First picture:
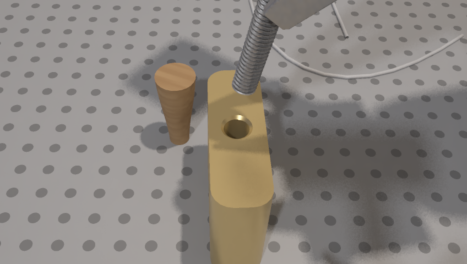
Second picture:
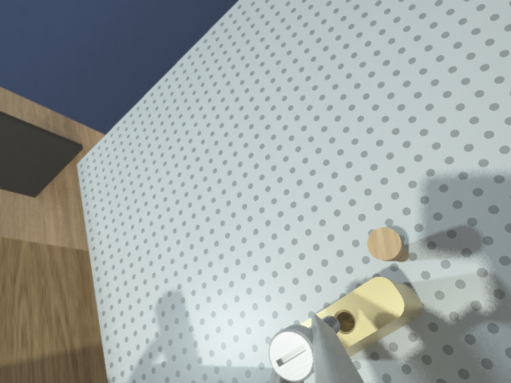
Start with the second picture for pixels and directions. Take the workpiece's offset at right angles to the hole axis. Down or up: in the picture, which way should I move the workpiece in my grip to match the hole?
up
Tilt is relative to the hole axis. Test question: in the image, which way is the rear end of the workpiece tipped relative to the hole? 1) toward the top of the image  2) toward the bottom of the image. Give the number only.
2
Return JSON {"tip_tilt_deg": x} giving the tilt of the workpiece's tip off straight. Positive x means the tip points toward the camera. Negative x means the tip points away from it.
{"tip_tilt_deg": -6}
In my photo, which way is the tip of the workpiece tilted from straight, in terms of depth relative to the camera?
Away from the camera
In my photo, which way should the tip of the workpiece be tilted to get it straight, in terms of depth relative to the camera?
Toward the camera
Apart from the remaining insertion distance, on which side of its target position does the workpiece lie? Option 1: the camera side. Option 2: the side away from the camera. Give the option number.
1
